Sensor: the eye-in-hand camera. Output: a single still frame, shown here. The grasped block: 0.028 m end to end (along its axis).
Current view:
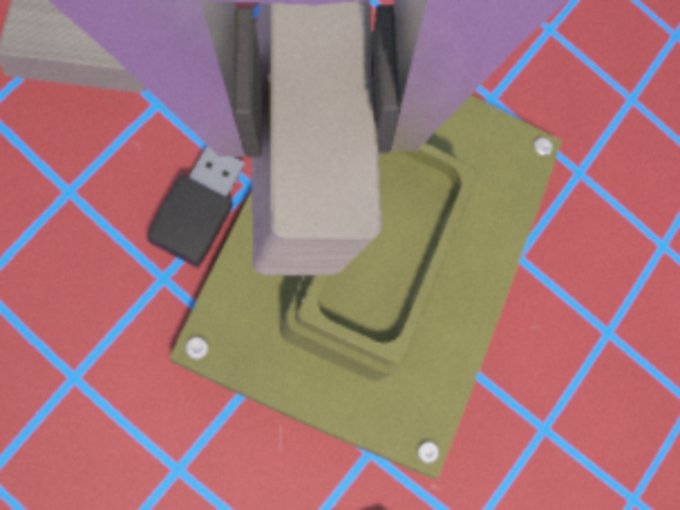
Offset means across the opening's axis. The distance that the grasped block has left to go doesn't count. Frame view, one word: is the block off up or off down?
down
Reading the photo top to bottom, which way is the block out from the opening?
Toward the bottom
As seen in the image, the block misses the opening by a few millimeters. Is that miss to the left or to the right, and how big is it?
To the left, 32.4 mm
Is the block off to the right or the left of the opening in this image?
The left
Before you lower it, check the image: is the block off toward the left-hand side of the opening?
Yes
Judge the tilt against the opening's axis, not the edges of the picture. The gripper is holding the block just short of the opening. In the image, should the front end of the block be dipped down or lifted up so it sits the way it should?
down
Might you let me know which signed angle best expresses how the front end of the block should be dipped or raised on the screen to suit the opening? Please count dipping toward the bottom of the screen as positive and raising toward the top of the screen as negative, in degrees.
+2°
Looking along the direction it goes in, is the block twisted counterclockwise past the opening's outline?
Yes.
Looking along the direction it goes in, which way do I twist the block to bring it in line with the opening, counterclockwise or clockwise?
Twist it 26° clockwise.
